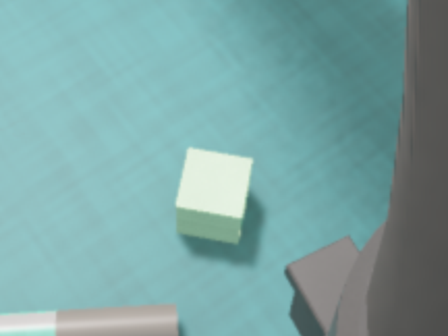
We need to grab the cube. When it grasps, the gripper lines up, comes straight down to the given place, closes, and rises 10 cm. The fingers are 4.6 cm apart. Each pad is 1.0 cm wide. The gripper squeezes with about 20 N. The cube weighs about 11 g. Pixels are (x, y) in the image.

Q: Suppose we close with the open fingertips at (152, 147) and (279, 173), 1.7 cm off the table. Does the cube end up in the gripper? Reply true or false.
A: true
